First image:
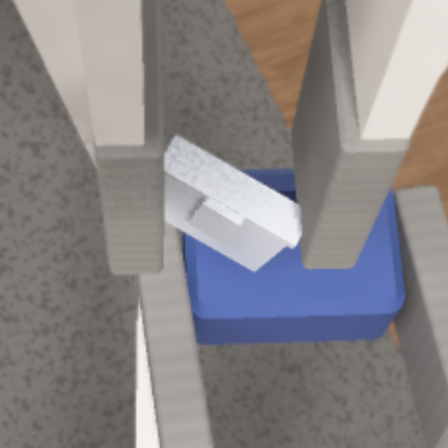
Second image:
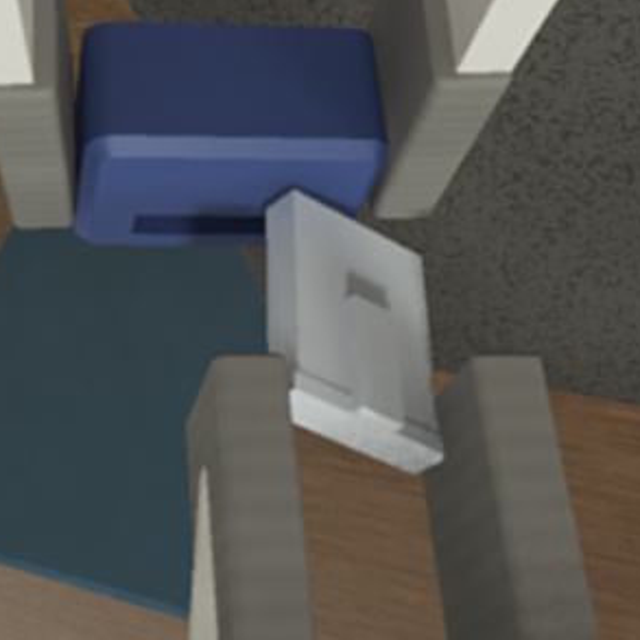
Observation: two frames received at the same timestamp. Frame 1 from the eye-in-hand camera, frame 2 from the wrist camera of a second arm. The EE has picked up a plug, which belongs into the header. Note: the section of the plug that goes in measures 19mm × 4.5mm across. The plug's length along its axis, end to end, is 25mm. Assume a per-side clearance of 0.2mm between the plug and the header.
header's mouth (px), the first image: (292, 205)
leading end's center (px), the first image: (205, 228)
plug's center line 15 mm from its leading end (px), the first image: (222, 206)
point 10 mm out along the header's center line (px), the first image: (299, 179)
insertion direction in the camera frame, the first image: [-0.02, 0.42, 0.91]
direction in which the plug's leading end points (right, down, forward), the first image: [-0.13, 0.26, 0.96]
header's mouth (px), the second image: (217, 225)
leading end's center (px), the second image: (345, 231)
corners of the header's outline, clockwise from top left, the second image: (135, 214), (304, 216), (295, 235), (131, 234)
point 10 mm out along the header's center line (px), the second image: (223, 306)
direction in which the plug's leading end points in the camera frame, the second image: [0.05, -0.75, 0.66]
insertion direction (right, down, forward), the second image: [-0.04, -0.85, 0.52]
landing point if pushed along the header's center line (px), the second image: (341, 208)
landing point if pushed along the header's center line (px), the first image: (205, 234)
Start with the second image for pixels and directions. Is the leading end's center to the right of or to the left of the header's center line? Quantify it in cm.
1.4 cm right
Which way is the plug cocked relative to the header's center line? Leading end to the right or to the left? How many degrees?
4 degrees right
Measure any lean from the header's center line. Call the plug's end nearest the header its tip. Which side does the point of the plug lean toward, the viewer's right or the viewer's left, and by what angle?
The viewer's right, 4°
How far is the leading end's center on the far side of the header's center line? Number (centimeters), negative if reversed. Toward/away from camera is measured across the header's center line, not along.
-0.1
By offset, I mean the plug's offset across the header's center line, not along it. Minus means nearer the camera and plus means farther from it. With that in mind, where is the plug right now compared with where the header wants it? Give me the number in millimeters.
-1 mm
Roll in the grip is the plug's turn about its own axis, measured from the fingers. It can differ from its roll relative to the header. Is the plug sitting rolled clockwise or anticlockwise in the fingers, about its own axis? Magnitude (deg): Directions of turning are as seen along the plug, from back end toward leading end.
31 degrees clockwise
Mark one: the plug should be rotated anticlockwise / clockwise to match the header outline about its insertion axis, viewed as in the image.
anticlockwise
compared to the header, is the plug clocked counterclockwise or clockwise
clockwise
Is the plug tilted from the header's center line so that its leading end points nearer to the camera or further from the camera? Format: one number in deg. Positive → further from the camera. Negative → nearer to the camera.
11
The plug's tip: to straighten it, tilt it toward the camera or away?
Toward, by 11°.
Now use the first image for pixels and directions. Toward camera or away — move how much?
7 mm away from the camera.
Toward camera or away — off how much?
7 mm toward the camera.
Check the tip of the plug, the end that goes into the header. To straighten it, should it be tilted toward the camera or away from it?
Toward the camera
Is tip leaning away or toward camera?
away
